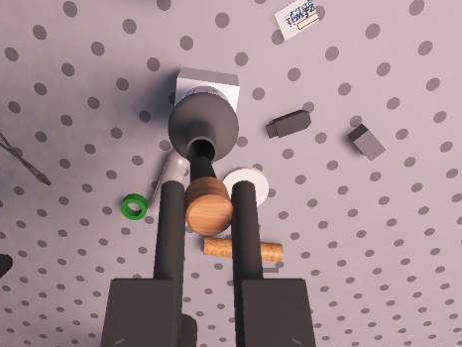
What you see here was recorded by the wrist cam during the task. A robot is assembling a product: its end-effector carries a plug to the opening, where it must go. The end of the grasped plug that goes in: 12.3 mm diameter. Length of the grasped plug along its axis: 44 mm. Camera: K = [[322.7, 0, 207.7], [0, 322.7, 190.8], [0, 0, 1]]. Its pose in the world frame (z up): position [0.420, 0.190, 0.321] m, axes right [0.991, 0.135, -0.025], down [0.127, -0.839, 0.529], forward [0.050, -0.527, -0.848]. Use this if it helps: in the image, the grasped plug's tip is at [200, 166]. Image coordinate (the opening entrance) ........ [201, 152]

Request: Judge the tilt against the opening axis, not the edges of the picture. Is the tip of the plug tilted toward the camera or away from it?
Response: toward
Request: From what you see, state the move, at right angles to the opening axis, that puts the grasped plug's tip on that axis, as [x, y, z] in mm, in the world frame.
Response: [-0.3, 4.5, -0.8]
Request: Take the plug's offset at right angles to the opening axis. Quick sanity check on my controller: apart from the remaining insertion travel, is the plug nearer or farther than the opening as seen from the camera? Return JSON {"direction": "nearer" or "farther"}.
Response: {"direction": "farther"}
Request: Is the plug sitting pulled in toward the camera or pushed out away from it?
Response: Pushed out away from the camera, 4.5 mm.
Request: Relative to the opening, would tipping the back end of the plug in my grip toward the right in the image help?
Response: No
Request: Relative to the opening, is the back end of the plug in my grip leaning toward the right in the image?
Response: Yes
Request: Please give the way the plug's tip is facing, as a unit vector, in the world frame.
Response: [-0.12, -0.07, -0.99]
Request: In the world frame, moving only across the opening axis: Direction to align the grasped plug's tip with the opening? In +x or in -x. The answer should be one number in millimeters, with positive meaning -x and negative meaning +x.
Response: 0.3
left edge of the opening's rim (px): [188, 151]
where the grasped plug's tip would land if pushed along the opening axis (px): [200, 161]
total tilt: 9°
